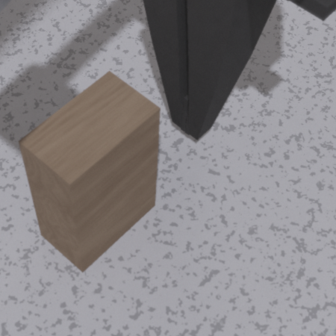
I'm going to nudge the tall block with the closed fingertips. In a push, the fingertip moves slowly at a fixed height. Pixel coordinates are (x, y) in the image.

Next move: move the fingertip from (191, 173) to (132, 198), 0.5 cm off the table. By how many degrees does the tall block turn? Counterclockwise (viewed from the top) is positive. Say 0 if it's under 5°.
0
